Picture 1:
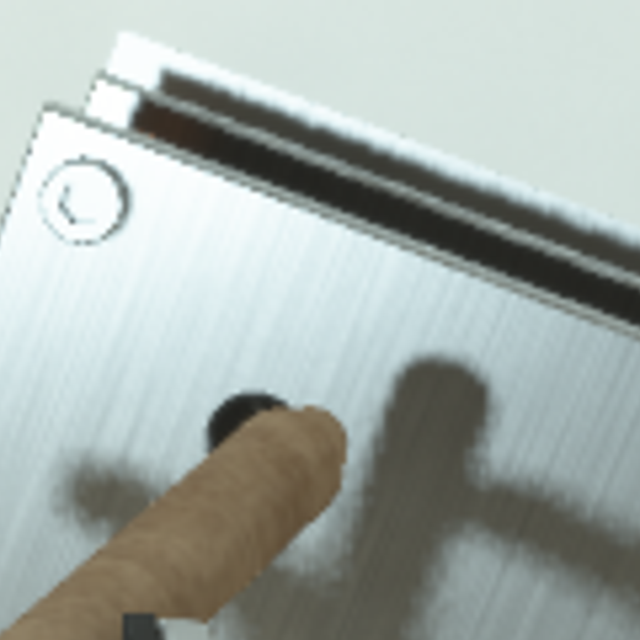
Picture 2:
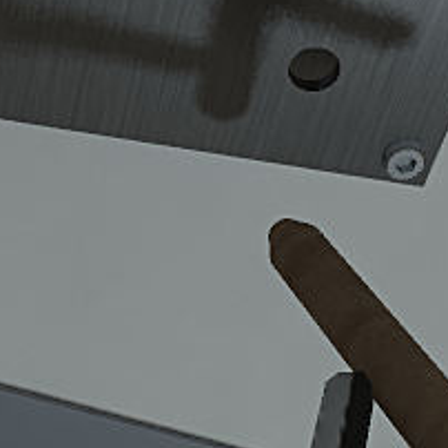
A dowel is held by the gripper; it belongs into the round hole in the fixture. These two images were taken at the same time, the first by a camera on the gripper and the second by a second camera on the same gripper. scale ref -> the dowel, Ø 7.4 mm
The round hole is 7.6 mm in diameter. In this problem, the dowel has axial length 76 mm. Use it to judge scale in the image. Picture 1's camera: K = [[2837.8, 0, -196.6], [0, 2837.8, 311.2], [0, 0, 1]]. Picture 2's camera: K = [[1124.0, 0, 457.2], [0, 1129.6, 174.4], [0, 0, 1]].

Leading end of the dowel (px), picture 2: [284, 233]
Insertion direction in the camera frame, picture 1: [0.29, -0.19, 0.94]

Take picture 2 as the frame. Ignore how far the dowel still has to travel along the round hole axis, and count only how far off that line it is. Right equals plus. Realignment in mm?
8 mm
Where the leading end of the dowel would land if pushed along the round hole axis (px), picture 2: [267, 114]
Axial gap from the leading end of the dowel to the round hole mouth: 0.027 m
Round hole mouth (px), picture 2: [314, 69]
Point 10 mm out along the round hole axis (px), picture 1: [236, 473]
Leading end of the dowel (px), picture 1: [316, 437]

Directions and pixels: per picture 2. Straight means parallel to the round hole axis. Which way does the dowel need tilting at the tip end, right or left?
Right

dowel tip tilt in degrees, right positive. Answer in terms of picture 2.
-17
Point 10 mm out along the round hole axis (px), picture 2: [322, 108]
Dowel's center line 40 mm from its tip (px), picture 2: [426, 408]
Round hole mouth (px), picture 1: [255, 441]
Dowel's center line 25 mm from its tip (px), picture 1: [143, 595]
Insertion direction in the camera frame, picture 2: [-0.21, -0.61, 0.76]

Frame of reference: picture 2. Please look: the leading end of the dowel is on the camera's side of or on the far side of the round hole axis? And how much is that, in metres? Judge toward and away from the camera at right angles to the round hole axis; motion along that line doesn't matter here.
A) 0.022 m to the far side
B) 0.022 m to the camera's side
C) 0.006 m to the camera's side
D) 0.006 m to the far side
D

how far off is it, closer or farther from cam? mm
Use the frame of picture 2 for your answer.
farther, 6 mm
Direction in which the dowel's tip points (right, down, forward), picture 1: [0.54, -0.33, 0.77]
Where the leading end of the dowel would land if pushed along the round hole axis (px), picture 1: [358, 353]

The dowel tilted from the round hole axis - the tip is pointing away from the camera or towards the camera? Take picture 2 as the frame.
Away

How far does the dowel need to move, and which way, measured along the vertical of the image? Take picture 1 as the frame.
7 mm toward the bottom

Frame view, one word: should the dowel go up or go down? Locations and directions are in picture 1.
down
